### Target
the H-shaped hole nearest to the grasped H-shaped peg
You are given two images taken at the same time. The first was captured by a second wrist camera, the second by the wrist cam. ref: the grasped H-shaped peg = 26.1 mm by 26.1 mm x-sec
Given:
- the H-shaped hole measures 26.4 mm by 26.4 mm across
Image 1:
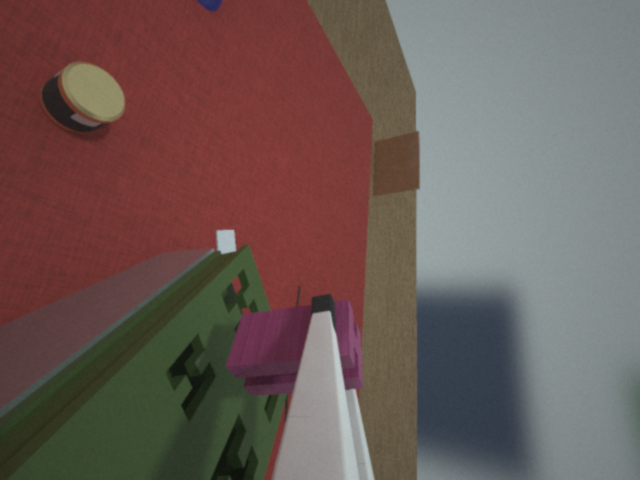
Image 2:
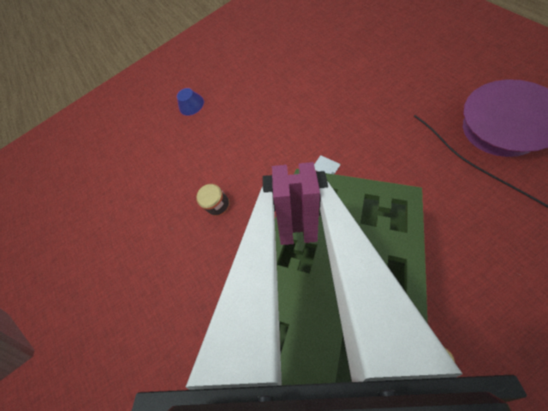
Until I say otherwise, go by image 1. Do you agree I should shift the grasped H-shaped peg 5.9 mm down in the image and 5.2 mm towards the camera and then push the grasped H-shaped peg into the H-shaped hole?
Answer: No. Twist the grasped H-shaped peg 21° clockwise, as seen from its tail end. Then make that move, and push it straight in.

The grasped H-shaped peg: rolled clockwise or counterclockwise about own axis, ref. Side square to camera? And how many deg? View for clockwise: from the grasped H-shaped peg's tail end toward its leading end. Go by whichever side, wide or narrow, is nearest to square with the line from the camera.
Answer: 33° clockwise
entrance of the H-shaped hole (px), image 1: (194, 374)
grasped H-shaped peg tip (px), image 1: (247, 354)
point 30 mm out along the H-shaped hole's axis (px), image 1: (255, 367)
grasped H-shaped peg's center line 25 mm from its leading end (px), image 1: (297, 349)
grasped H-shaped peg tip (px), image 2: (297, 228)
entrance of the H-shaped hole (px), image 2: (297, 254)
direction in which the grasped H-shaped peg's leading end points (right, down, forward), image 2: [0.10, 0.64, 0.76]
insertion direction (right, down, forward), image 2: [0.09, 0.67, 0.74]
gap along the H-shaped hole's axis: 23.8 mm
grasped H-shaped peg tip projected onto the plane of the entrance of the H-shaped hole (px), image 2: (297, 245)
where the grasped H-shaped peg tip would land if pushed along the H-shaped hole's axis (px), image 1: (201, 360)
